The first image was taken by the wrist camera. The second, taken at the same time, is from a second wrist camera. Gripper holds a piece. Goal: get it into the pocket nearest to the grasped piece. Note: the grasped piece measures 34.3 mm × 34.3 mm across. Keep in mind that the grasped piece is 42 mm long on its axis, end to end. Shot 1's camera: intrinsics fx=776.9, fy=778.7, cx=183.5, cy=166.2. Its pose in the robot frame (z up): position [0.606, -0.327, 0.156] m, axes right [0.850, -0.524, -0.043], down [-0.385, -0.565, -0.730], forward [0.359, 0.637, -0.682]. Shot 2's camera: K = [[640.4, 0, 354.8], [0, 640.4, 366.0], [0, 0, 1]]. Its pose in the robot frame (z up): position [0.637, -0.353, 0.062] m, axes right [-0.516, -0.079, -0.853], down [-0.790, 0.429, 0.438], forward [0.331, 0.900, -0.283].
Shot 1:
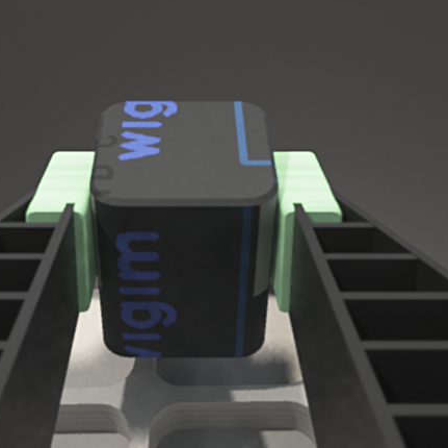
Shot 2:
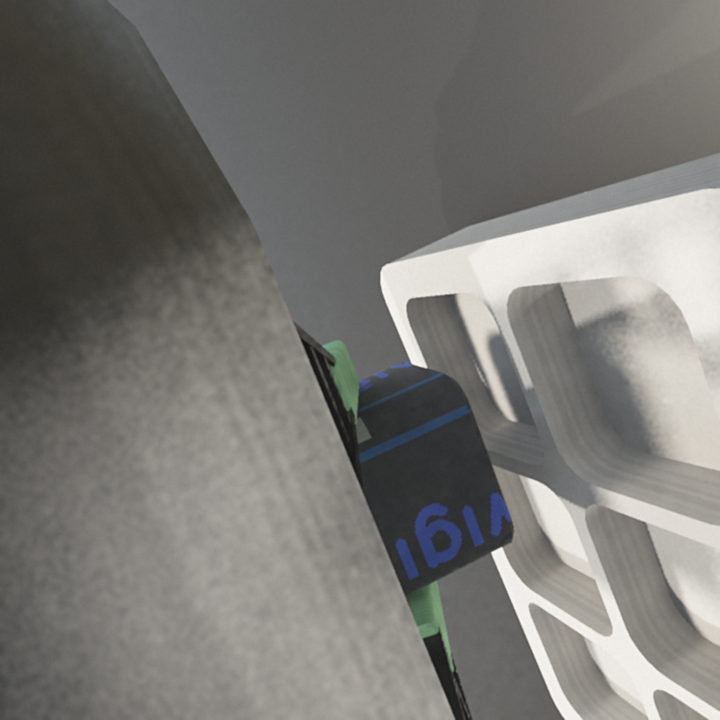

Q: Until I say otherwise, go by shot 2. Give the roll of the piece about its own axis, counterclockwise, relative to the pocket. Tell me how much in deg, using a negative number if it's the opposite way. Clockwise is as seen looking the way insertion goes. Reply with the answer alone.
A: 0.6

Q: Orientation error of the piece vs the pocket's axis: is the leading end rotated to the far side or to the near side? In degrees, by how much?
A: Near side, 5.7°

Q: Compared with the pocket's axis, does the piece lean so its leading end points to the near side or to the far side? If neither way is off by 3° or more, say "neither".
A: Near side

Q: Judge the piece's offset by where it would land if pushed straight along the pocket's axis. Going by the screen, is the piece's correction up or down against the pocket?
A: The correction is up on the screen.

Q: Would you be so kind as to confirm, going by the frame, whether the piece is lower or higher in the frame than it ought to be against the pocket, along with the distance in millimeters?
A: Lower, 10.4 mm

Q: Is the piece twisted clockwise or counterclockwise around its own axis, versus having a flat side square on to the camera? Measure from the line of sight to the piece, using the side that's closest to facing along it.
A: Clockwise

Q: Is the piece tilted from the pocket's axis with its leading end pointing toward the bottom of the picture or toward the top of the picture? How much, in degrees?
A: Down, 4.6°

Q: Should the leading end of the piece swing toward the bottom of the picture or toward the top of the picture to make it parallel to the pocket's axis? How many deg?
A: Up, 4.6°

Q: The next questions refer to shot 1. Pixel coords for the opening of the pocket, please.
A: [230, 316]

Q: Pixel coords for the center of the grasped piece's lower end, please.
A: [183, 300]

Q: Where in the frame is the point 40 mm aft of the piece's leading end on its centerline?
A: [183, 153]

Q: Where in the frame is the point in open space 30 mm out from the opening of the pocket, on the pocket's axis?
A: [230, 229]

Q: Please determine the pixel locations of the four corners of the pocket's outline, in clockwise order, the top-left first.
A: [156, 259], [300, 255], [317, 384], [150, 386]

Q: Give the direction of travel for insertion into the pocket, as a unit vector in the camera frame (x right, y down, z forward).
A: [0.04, 0.73, 0.68]

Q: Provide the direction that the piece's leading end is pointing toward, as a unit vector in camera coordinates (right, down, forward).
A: [0.00, 0.81, 0.59]

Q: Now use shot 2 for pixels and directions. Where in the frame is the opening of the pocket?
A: [468, 376]

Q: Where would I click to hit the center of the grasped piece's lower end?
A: [456, 443]

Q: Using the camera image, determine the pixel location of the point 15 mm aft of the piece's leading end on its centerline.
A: [388, 475]

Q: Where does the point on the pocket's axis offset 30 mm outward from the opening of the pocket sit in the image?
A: [340, 447]

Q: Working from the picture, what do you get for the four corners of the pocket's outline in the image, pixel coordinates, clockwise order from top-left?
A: [398, 298], [483, 290], [553, 472], [457, 439]

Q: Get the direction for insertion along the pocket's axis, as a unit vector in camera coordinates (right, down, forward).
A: [0.85, -0.44, 0.28]

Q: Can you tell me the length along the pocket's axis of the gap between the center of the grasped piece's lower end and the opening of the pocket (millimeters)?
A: 8.7 mm

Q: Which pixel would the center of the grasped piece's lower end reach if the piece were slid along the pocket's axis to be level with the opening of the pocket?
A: [490, 423]

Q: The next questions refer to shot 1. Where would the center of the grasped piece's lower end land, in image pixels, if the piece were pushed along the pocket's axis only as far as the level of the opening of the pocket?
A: [185, 323]

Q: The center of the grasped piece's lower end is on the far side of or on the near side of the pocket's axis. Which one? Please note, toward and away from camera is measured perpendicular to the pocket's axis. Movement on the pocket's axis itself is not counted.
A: Near side
